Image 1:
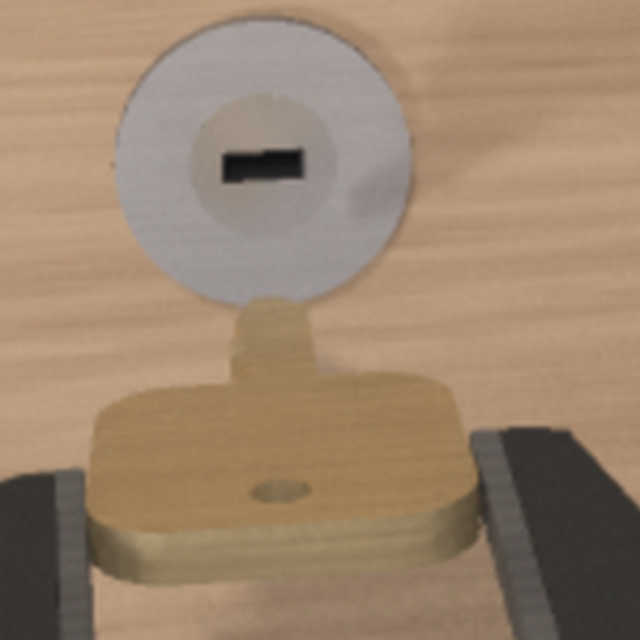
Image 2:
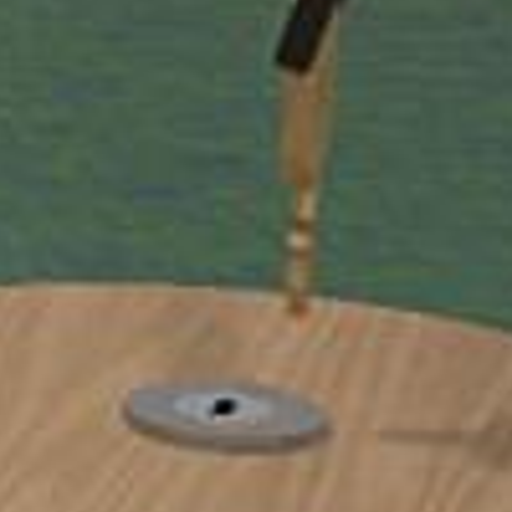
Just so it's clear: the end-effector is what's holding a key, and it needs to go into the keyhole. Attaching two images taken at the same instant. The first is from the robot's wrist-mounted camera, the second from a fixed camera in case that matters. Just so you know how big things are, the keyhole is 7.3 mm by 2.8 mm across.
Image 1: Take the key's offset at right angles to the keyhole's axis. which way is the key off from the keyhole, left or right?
left
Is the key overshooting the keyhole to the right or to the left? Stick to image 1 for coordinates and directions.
left
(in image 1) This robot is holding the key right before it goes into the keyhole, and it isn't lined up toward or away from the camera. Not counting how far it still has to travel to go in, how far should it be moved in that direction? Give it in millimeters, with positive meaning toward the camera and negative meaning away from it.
+8.0 mm
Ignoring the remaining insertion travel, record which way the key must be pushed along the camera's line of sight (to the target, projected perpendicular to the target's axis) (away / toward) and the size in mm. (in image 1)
Toward, 8.0 mm
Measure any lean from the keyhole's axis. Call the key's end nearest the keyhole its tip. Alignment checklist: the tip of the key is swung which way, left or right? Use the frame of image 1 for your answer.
right
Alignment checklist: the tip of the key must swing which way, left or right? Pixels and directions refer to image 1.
left
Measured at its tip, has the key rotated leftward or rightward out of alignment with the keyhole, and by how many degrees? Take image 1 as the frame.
Rightward, 3°
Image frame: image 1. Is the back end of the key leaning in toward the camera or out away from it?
toward
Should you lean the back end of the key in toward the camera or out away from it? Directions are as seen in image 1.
away
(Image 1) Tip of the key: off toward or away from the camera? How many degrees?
Away, 2°
